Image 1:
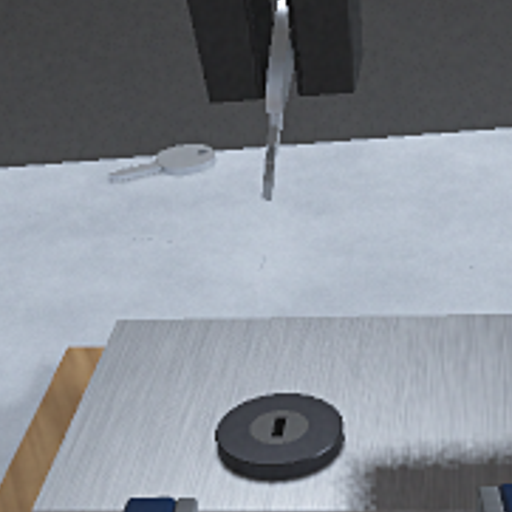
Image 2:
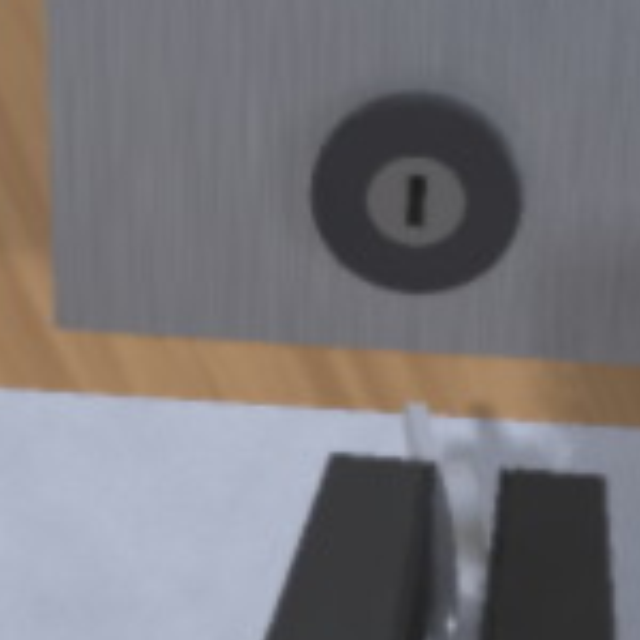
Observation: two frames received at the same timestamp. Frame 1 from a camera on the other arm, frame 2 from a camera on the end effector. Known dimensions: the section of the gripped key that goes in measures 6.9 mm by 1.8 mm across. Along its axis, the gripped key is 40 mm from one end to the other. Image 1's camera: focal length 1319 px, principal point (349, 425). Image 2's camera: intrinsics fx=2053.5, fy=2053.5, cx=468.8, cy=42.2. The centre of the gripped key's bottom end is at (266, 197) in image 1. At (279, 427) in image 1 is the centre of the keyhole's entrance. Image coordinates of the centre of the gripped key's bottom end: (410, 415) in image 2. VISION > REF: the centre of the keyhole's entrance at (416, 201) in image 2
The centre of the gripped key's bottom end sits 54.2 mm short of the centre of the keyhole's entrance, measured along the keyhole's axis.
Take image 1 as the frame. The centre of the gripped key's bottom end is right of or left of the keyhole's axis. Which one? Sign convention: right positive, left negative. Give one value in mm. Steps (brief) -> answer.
Tip at (266, 197), keyhole at (279, 427)
Gap along the axis ≈ 54.2 mm
Pushed straight in, it lands at (291, 425)
Its miss has a component of 12.7 px right
Scale that way ≈ 4.58 px/mm
Offset = 12.7 / 4.58 = 2.8 mm
So: 2.8

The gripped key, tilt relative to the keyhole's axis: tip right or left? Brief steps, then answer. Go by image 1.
Tip at (266, 197)
30 mm back along its center line: (283, 49)
If it were straight, that would be at (250, 46)
The difference has a component of 32.5 px right
At about 5.47 px/mm, that's 32.5 / 5.47 = 5.9 mm
Its back end leans asin(5.9 / 30) = 11° that way, so its tip points left
So: left

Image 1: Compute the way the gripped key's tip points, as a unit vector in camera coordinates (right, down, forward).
[-0.14, 0.81, 0.57]

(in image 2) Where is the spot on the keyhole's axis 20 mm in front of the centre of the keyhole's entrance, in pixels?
(406, 271)

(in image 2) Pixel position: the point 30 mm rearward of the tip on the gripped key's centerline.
(455, 585)

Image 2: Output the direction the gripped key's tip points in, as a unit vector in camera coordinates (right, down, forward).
[-0.17, -0.36, 0.92]

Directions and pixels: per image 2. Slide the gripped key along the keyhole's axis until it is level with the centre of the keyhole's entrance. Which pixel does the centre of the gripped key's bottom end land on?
(436, 199)
